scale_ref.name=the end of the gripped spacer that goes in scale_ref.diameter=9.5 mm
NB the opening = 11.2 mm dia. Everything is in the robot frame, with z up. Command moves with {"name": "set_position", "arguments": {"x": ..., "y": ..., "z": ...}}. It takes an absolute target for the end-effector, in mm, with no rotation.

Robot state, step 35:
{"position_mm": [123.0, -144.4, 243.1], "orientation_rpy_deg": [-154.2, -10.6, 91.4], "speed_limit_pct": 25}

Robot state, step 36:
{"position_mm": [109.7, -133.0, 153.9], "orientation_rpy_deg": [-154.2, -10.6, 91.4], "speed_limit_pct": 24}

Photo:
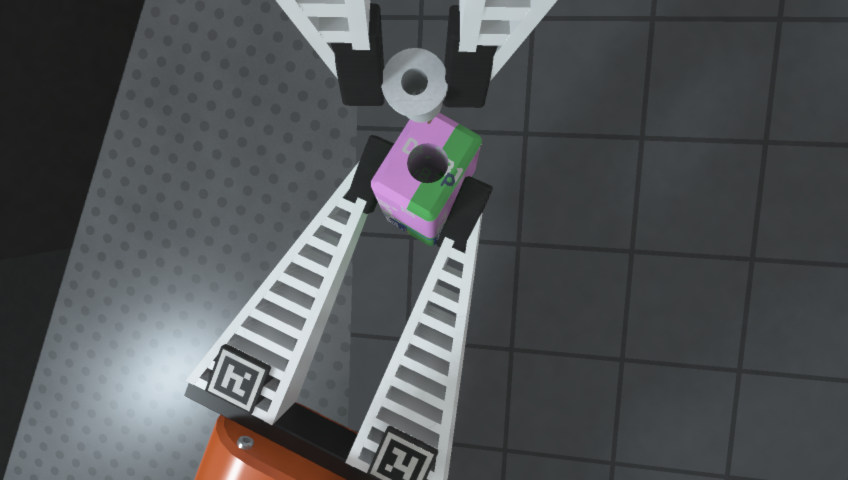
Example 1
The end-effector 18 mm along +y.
{"name": "set_position", "arguments": {"x": 109.7, "y": -115.0, "z": 153.9}}
